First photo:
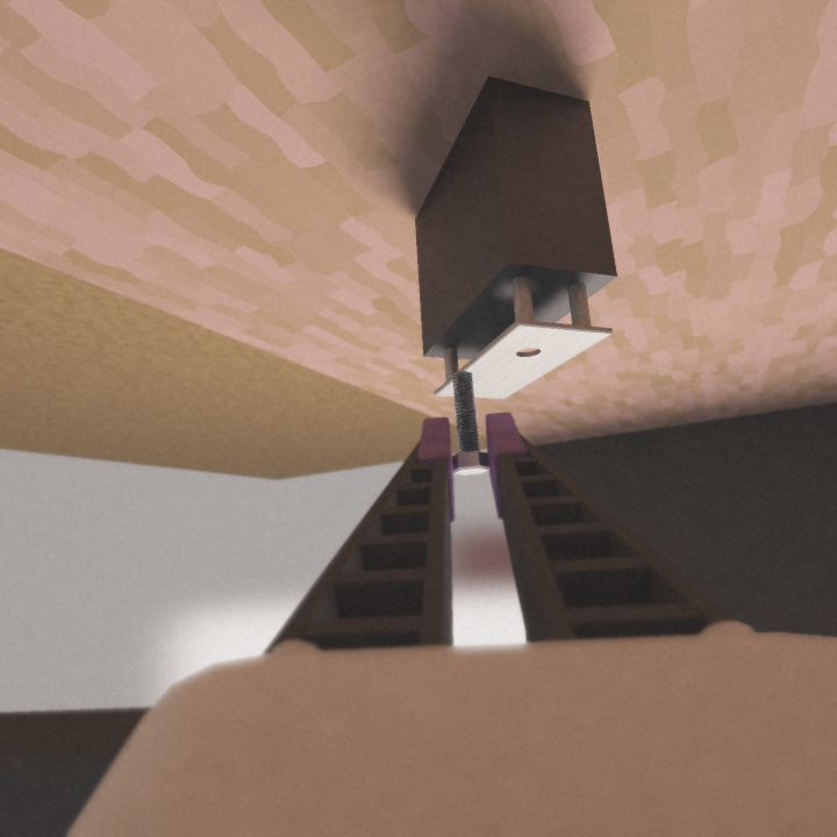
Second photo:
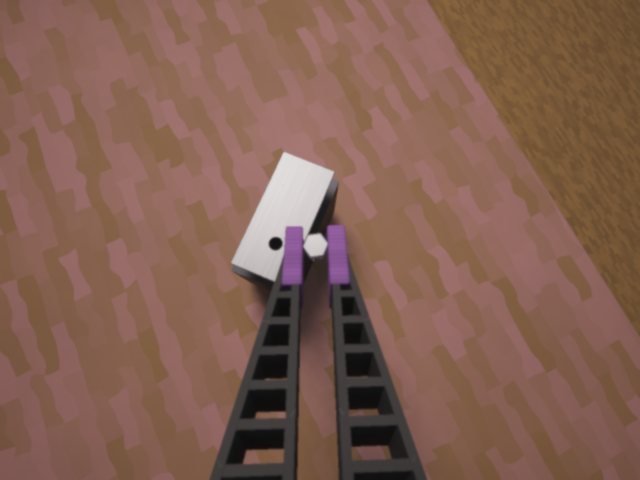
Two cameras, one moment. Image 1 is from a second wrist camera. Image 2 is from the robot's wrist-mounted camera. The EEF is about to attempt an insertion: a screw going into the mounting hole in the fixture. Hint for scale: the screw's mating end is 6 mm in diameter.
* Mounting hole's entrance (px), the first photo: (528, 352)
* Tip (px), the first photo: (462, 374)
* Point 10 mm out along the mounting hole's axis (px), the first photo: (532, 385)
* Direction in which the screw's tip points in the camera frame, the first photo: [-0.07, -0.96, 0.27]
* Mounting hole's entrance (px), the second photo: (275, 243)
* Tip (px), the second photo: (316, 255)
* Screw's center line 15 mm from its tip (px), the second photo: (315, 250)
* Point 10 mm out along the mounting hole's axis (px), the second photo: (273, 239)
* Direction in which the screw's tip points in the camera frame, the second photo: [-0.02, 0.19, 0.98]
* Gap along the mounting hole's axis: 7.5 mm
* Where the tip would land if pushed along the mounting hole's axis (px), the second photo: (316, 258)
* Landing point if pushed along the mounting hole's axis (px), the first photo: (460, 349)

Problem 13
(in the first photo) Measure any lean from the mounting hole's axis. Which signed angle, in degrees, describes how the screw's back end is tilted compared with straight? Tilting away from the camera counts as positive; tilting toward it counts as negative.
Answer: -2°

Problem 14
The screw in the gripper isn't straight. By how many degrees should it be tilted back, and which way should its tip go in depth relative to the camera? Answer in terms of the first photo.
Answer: 2°, tip toward the camera

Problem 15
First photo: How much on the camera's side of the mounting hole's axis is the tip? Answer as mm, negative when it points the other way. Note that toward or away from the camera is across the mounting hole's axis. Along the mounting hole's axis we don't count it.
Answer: +9.2

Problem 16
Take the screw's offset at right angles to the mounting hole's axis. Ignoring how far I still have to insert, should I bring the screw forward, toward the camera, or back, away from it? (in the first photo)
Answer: I should bring it back.

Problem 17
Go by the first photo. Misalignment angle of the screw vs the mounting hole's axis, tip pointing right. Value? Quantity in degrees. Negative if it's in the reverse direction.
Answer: -1
